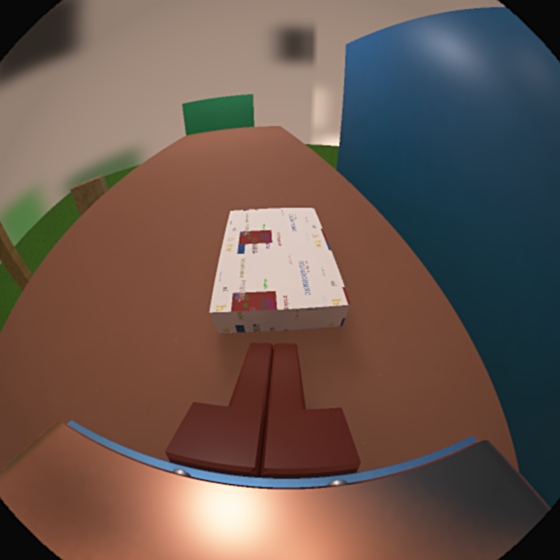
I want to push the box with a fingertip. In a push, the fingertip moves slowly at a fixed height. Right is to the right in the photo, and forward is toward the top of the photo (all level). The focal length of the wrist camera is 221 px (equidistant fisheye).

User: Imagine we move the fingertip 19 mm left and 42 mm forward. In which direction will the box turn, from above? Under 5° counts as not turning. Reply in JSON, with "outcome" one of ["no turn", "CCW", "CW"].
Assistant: {"outcome": "CW"}

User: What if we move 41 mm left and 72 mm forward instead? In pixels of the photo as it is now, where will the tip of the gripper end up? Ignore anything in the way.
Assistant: (222, 272)
